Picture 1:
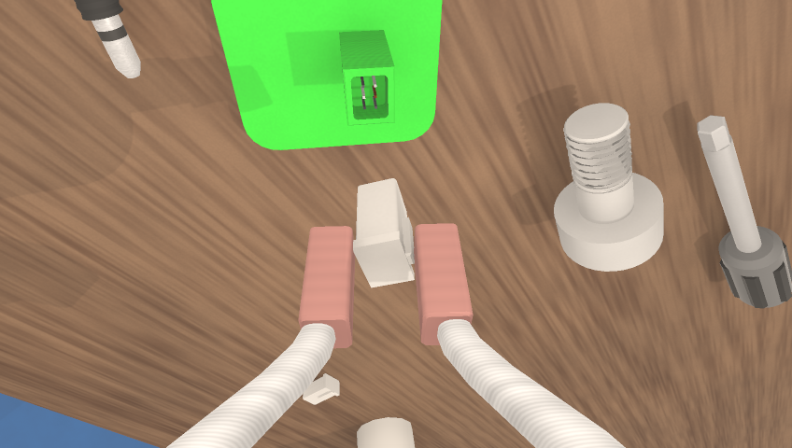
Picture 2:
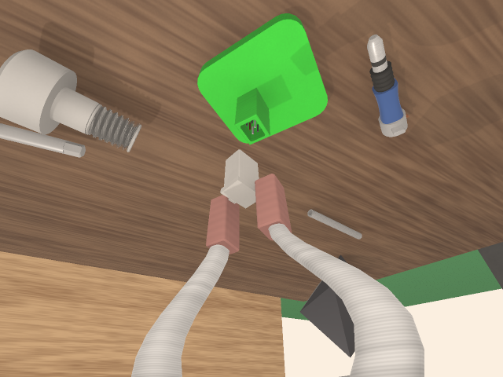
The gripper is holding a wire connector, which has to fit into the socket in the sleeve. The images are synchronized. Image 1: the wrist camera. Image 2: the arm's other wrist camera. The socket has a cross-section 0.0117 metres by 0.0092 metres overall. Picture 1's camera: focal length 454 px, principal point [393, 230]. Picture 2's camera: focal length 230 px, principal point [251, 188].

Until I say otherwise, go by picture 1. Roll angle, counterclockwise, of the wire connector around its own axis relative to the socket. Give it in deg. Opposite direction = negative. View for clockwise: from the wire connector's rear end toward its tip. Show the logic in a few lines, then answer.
Across its tip, its midline runs from [364, 203] to [401, 195]
Matched to the socket, that would run from [363, 200] to [402, 199]
So it's rolled about 14° counterclockwise
So: 14
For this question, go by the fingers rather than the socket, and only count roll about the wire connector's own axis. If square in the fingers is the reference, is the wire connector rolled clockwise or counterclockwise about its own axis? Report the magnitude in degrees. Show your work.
Across its tip, its midline runs from [364, 203] to [401, 195]
Square in the fingers, that would run from [363, 200] to [402, 199]
So it's rolled about 14° counterclockwise
So: counterclockwise, 14°
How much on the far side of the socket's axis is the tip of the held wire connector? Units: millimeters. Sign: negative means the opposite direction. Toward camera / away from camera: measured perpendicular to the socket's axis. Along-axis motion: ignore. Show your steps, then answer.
Picture 1: tip at [382, 199], socket at [370, 98]
Picture 2: tip at [241, 162], socket at [252, 131]
Let g be the gap along the axis, d the offset away from picture 1's camera, and s the offset to the right in picture 1
s ≈ -1.1 mm
In picture 1 it looks 21.4 mm out along the axis: 0.45 g + 0.89 d + 0.01 s = 21.4
In picture 2 it looks 12.5 mm out along the axis: 0.61 g - 0.63 d + 0.48 s = 12.5
Solving: g = 30.4 mm, d = 8.7 mm
So: 8.7
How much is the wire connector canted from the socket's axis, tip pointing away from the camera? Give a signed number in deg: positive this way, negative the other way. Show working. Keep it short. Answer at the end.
If it were straight, the wire connector would be seen about 39° from end-on
It's seen about 42° from end-on
Its rear end leans 42 - 39 = 3° away from the camera, so its tip points towards the camera
So: -3
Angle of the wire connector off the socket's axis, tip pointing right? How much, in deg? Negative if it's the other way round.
5
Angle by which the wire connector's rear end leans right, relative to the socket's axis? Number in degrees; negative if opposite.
-5
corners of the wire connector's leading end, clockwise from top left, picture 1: [356, 185], [395, 176], [407, 213], [371, 220]
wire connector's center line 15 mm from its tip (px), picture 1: [384, 251]
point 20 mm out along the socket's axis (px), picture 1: [377, 139]
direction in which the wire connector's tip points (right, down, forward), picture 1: [-0.03, -0.72, 0.69]
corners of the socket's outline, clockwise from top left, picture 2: [239, 126], [255, 118], [265, 135], [250, 142]
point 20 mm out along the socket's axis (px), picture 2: [252, 158]
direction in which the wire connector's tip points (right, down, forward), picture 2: [-0.03, -0.72, 0.69]
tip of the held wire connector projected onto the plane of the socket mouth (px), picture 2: [244, 118]
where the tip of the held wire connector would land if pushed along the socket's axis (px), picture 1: [371, 128]
